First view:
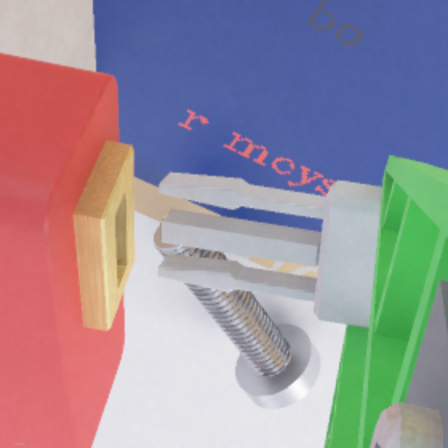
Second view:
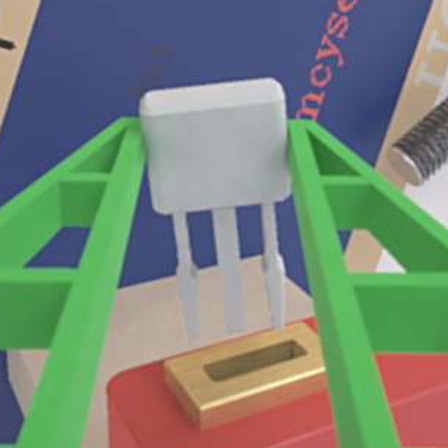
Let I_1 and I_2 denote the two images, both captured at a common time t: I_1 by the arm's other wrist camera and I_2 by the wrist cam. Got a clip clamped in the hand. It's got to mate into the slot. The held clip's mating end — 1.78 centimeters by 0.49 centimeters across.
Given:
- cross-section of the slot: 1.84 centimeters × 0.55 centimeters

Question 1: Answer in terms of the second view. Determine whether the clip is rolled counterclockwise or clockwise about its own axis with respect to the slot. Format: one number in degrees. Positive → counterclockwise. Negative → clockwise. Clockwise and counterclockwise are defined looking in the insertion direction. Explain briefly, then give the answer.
Across its tip, its midline runs from [189, 330] to [282, 319]
Matched to the slot, that would run from [193, 342] to [276, 308]
So it's rolled about 23° clockwise
=> -23
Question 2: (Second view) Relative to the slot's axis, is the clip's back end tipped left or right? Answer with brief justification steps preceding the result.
Tip at [235, 325]
30 mm back along its center line: [219, 170]
If it were straight, that would be at [235, 159]
The difference has a component of 15.5 px left
At about 6.25 px/mm, that's 15.5 / 6.25 = 2.5 mm
Its back end leans asin(2.5 / 30) = 5° that way, so its tip points right
=> Left
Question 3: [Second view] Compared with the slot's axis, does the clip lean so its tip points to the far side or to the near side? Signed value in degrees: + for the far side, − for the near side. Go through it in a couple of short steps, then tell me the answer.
If it were straight, the clip would be seen about 59° from end-on
It's seen about 51° from end-on
Its back end leans 59 - 51 = 8° to the near side, so its tip points to the far side
=> 8
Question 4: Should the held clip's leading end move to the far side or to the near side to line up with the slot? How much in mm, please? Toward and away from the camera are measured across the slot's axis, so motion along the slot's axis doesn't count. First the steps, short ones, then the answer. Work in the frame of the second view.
The second view: tip at [235, 325], slot at [255, 360]
The first view: tip at [164, 224], slot at [121, 241]
Let g be the gap along the axis, d the offset away from the second view's camera, and s the offset to the right in the second view
s ≈ -3.4 mm
In the second view it looks 5.6 mm out along the axis: 0.84 g + 0.55 d + 0.01 s = 5.6
In the first view it looks 5.6 mm out along the axis: 0.98 g + 0.17 d + 0.08 s = 5.6
Solving: g = 5.7 mm, d = 1.5 mm
=> Near side, 1.5 mm
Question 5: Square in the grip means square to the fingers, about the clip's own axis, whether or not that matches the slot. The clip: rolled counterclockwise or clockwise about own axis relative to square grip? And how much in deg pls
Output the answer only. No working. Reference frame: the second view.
Counterclockwise, 4 deg
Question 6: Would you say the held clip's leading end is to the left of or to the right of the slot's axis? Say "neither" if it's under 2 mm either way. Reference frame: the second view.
Left
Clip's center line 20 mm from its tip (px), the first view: [290, 244]
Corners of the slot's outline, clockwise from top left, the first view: [125, 188], [127, 264], [117, 291], [114, 216]
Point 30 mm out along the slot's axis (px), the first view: [313, 276]
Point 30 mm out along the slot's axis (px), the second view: [256, 196]
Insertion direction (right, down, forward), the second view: [0.00, 0.97, 0.24]
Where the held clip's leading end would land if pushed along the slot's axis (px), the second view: [235, 354]
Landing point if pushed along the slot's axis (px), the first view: [126, 217]
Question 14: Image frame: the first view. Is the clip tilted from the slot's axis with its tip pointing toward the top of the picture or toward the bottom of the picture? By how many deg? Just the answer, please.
Down, 1 deg
